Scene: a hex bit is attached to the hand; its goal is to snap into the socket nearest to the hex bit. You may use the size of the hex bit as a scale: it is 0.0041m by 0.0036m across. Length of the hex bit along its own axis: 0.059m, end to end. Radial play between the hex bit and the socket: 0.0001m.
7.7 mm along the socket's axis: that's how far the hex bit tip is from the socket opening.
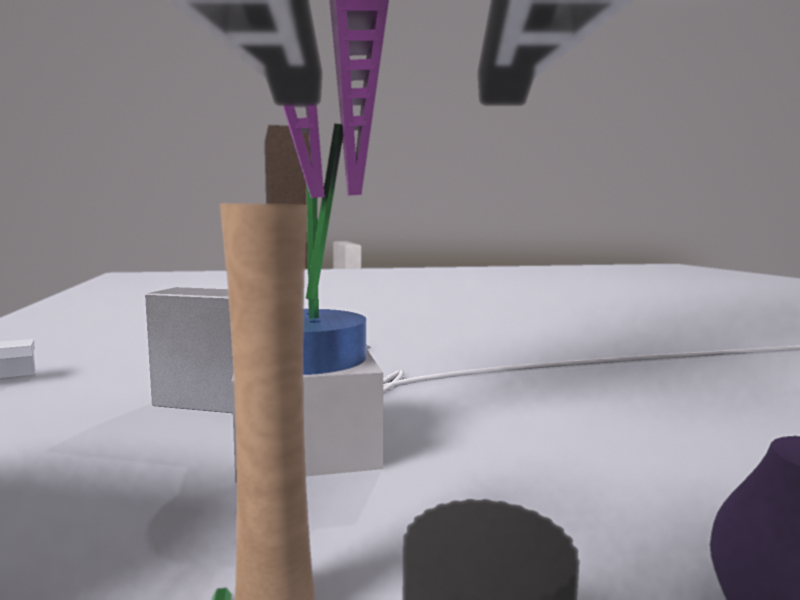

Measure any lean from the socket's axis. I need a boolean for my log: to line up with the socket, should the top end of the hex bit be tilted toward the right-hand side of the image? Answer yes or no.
no
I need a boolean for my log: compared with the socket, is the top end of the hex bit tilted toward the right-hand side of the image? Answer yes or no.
yes
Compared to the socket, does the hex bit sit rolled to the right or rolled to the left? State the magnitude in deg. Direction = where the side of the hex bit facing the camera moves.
Hard to tell from this view: somewhere between 11° left and 28° right. I'd look again from closer, or from another side.
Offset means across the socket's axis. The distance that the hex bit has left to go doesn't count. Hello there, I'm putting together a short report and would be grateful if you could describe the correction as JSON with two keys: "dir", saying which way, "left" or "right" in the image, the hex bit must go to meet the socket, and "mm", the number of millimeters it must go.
{"dir": "right", "mm": 1.5}
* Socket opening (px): (315, 321)
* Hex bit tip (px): (310, 299)
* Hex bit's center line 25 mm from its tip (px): (322, 226)
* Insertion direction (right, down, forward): [-0.01, 0.99, 0.15]
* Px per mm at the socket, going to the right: 3.0
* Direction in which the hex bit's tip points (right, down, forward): [-0.18, 0.98, 0.10]
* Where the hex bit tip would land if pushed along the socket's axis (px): (311, 321)
